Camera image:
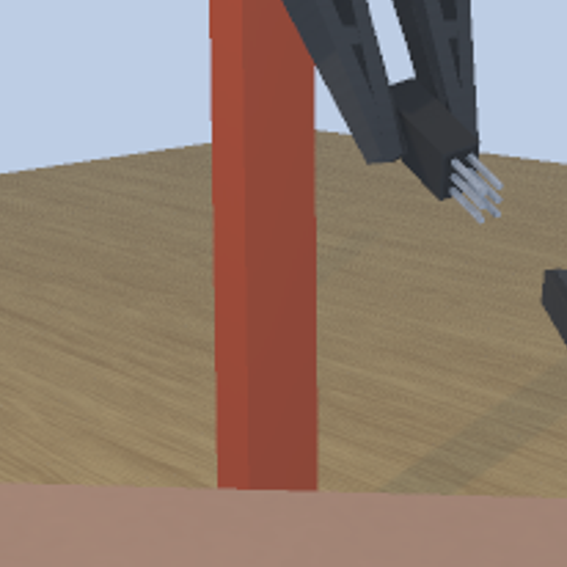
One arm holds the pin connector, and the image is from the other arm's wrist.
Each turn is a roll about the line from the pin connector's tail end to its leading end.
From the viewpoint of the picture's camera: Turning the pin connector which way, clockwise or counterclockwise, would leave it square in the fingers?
Clockwise

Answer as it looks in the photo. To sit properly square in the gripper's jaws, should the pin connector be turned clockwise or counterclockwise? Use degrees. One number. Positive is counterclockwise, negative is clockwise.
-16

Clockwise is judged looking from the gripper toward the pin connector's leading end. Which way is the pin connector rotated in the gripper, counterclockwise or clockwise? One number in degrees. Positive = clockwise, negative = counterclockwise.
16
